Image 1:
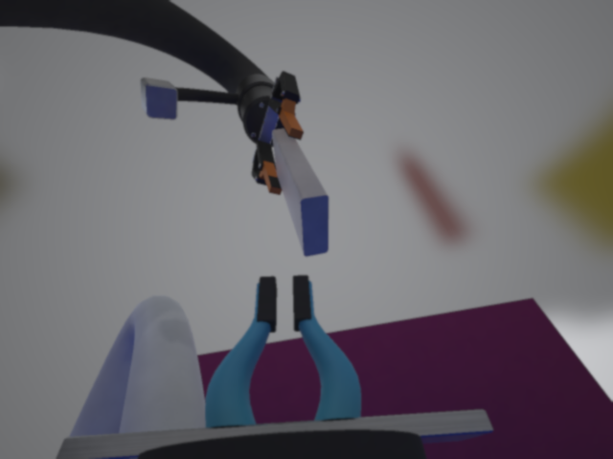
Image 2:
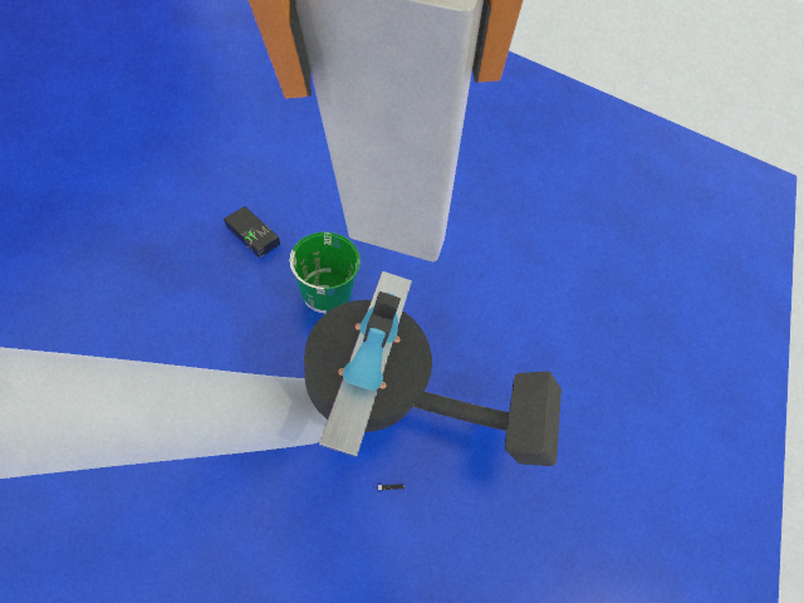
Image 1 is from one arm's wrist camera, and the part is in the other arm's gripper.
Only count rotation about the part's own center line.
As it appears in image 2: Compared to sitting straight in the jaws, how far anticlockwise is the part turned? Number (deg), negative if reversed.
-24
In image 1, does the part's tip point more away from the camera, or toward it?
Toward
